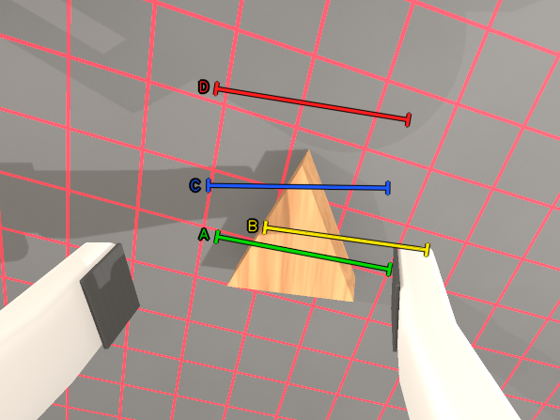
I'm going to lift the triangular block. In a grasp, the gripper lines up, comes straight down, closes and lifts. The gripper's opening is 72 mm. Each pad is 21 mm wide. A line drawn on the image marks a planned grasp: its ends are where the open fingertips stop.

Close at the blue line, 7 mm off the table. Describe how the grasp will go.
It's held firmly, and lifts cleanly.
